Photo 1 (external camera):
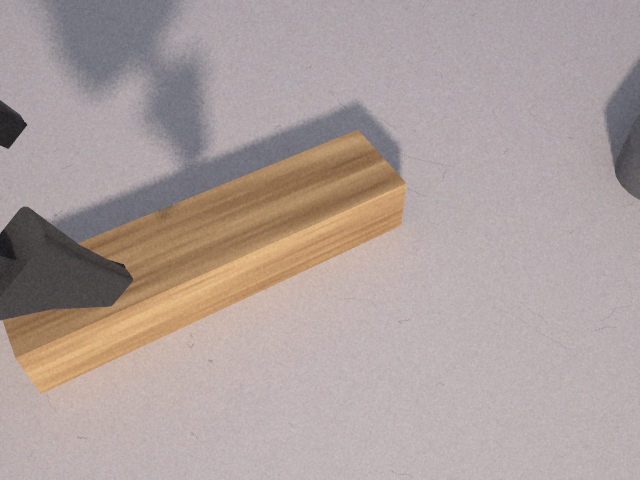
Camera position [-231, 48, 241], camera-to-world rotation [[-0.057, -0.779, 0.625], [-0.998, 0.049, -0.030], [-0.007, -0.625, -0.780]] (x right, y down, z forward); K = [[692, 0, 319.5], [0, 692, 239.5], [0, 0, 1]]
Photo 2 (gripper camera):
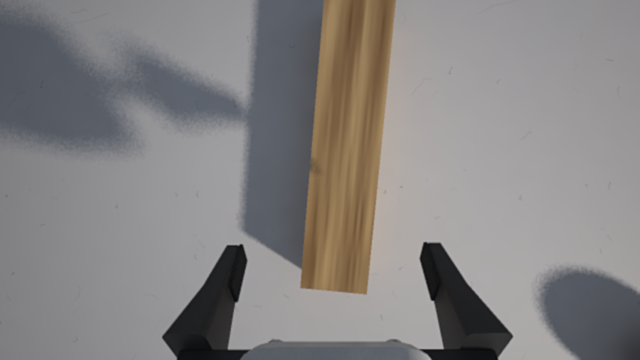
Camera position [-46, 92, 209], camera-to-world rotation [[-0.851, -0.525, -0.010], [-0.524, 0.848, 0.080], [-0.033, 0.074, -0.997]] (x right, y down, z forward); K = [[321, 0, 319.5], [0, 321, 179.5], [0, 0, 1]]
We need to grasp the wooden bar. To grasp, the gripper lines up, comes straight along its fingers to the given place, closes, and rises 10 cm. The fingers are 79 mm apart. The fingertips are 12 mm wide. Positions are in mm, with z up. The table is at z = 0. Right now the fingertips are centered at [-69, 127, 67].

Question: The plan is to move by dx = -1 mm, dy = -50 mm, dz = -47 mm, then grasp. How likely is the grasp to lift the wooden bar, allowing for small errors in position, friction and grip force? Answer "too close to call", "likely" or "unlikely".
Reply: too close to call

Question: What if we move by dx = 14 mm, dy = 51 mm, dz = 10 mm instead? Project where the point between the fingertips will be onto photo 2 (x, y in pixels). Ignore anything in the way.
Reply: [242, 338]

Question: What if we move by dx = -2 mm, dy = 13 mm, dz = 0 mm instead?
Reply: [321, 277]

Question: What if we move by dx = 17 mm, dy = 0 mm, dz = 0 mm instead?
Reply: [300, 231]

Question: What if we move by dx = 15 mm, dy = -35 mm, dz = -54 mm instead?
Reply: [341, 163]
